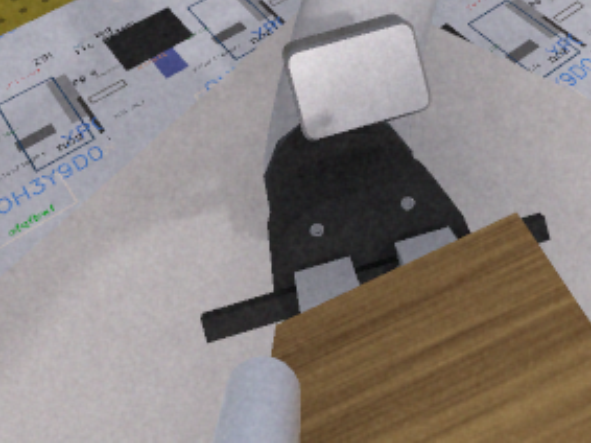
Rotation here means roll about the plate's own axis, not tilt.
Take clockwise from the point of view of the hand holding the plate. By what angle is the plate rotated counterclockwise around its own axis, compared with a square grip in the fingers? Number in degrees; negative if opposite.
25
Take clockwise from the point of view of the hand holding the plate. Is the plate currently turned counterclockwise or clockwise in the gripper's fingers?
Counterclockwise
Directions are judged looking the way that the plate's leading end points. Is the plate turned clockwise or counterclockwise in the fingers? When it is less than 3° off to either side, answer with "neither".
Counterclockwise
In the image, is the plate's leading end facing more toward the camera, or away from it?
Away
